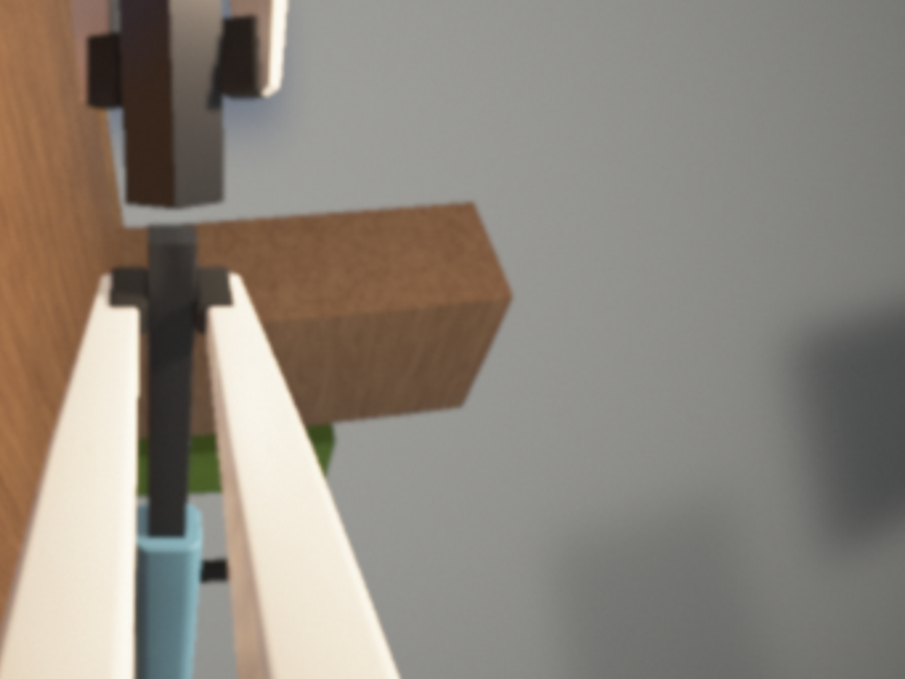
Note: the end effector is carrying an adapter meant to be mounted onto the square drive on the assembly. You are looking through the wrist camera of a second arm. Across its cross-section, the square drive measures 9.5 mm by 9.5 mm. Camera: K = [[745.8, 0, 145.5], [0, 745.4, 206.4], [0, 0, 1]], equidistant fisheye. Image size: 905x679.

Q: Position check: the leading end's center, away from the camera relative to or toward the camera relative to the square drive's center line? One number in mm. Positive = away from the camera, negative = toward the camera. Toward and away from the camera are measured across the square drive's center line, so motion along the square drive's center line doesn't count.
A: +1.3

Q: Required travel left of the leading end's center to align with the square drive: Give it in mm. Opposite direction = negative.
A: +0.4

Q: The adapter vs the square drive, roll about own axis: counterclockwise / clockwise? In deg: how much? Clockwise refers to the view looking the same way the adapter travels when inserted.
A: clockwise, 1 degree

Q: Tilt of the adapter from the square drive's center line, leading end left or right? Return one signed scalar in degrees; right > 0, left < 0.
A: +2

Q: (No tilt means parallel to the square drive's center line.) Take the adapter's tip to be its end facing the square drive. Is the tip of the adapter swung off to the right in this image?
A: Yes.

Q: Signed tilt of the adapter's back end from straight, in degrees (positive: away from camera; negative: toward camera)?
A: +9°

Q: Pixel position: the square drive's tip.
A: [172, 233]

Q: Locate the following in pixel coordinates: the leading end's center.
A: [174, 198]

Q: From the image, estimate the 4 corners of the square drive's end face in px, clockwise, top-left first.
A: [147, 224], [195, 224], [198, 243], [147, 243]

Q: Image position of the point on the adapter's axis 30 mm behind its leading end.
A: [170, 41]

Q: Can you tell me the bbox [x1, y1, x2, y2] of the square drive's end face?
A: [147, 224, 198, 243]

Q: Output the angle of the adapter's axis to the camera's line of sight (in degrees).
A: 78 degrees

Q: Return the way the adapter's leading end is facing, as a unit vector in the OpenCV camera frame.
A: [0.03, 0.98, 0.21]

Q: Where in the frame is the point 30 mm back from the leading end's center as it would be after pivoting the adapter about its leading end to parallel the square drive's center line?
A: [176, 43]

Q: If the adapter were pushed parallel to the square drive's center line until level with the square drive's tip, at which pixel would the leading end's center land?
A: [174, 230]
